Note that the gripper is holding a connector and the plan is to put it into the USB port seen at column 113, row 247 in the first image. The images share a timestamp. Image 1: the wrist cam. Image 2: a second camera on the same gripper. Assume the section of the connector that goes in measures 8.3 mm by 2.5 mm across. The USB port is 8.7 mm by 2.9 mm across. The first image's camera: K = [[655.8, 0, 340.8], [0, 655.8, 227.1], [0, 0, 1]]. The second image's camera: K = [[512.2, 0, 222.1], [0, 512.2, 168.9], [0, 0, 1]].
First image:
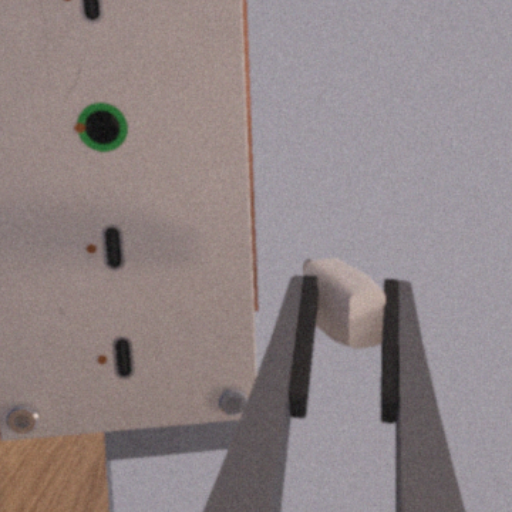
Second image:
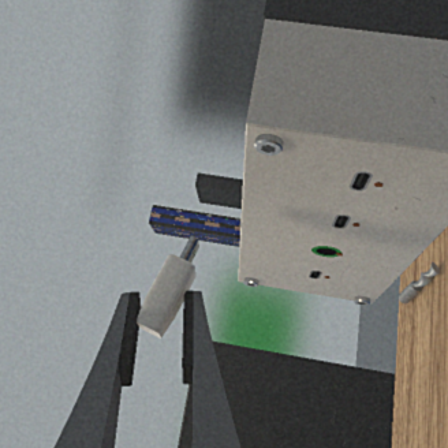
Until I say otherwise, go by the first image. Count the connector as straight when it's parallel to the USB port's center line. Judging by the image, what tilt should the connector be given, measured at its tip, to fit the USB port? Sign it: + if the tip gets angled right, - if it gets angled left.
15.0°
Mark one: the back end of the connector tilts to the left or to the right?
right
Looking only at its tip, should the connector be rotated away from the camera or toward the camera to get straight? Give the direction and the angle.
Toward the camera, 3.7°
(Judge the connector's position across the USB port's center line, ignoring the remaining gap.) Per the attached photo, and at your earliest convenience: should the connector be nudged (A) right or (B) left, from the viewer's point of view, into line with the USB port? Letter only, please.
B
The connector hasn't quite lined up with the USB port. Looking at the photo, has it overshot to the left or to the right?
It has overshot to the right.
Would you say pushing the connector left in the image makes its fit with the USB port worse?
No
